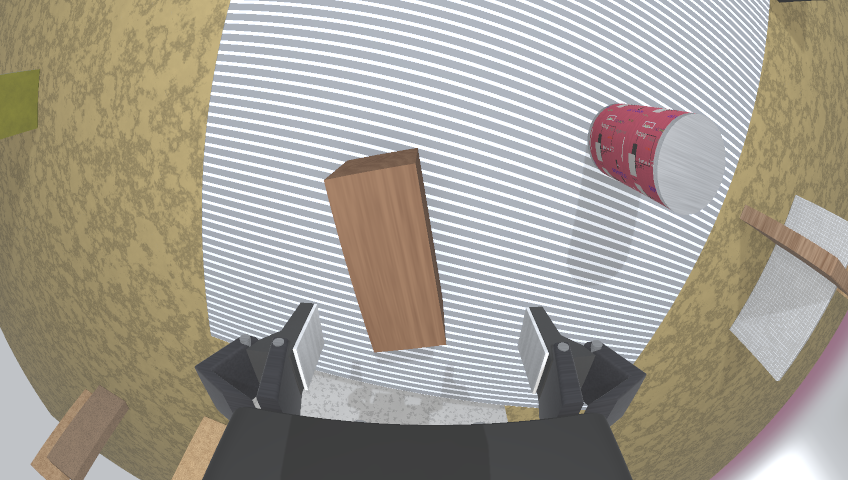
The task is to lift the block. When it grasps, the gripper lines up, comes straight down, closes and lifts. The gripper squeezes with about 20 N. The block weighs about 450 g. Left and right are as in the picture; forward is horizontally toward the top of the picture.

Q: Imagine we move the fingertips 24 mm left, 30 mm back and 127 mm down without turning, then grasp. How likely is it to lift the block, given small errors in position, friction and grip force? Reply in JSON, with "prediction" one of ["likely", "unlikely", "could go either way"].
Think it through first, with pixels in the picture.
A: Open fingertips: (338, 258) and (450, 260)
Their height above the table: 47 mm
Way in: clear.
The fingers overlap it by 28 mm from their tips.
Width at the pads: 68 mm
Once gripped, the pads press on it about 10° from head-on.
Weight: about 450 g
Center of mass: (394, 251), 4 mm horizontally from the middle of where it's gripped
The pads can hold that.
Answer: {"prediction": "likely"}

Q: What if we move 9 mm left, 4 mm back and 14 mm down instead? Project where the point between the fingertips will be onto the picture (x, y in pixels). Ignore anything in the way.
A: (404, 318)

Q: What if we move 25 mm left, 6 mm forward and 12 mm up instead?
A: (360, 333)

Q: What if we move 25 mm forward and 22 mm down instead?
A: (421, 258)

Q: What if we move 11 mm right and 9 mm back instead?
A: (444, 343)
